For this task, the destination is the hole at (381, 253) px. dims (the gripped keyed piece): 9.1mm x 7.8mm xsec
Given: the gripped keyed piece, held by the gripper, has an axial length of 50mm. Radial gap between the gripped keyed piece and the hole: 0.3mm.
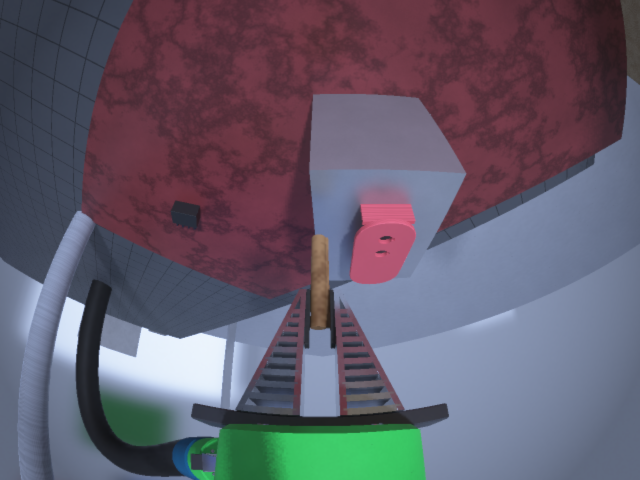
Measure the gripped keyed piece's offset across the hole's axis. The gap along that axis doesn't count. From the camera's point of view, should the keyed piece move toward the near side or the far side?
Toward the far side.
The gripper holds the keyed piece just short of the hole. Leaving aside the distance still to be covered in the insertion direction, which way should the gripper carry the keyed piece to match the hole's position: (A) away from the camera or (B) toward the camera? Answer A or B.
A
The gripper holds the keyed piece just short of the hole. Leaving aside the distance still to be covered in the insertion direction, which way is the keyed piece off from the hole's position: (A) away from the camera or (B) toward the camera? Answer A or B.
B
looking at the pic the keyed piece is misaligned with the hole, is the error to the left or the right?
to the left
